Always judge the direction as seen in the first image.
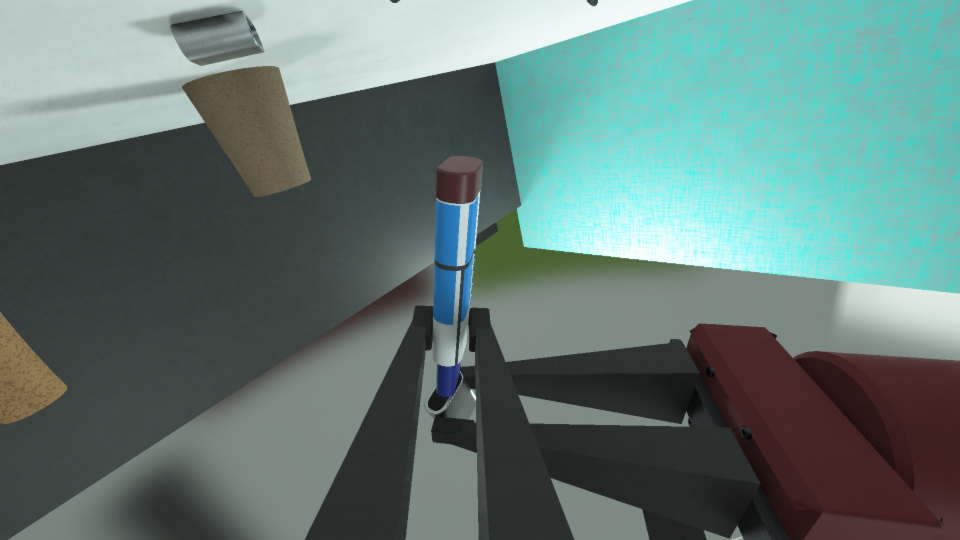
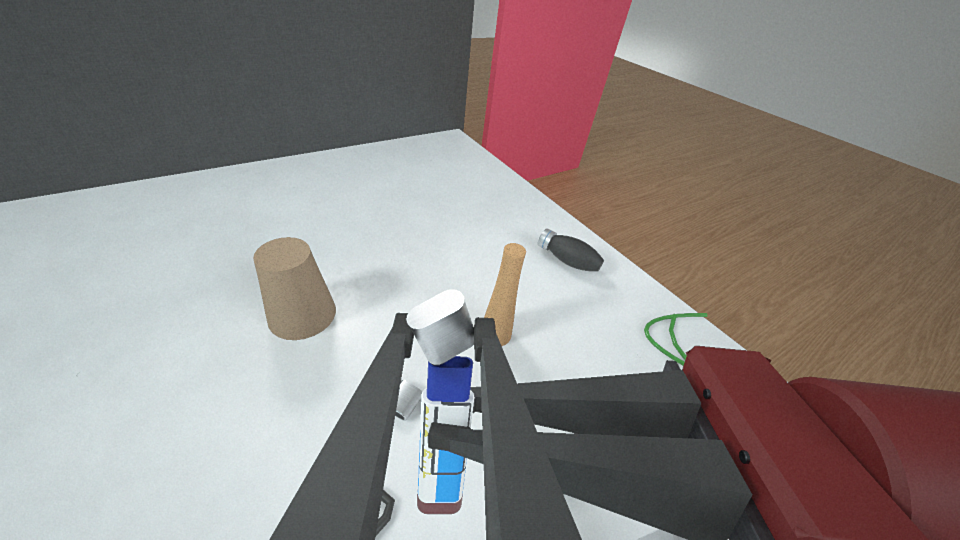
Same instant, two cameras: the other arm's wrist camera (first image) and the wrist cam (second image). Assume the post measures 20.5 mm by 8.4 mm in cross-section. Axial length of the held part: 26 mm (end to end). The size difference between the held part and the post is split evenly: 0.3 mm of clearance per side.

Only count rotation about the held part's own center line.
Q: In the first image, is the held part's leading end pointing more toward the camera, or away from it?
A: toward
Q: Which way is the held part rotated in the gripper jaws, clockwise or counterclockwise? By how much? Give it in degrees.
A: 27° clockwise
